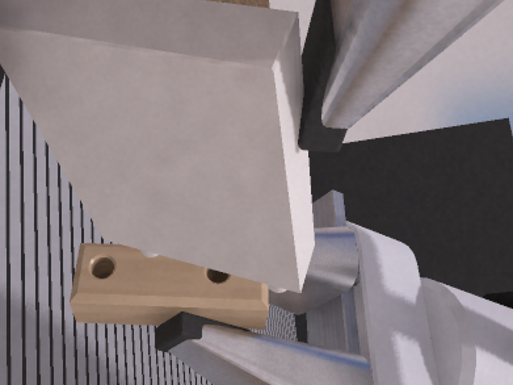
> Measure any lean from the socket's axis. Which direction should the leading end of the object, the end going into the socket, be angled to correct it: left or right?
left

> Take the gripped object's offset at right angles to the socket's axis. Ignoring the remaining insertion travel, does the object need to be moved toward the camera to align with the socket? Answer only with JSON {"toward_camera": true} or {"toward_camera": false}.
{"toward_camera": false}

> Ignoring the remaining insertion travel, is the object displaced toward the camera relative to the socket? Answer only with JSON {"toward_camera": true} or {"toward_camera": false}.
{"toward_camera": true}

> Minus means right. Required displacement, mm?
14.1 mm

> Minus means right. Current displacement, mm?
-14.1 mm

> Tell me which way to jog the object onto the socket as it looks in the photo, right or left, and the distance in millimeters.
Left, 14.1 millimeters

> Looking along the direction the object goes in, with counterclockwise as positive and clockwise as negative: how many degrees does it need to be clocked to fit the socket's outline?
18°

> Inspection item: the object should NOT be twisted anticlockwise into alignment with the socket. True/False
False

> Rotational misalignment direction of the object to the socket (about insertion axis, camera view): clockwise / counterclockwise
clockwise

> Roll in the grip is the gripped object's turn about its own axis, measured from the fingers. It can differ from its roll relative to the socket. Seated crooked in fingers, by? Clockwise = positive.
+18°

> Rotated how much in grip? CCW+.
-18°

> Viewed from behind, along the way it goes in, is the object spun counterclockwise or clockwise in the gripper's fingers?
clockwise
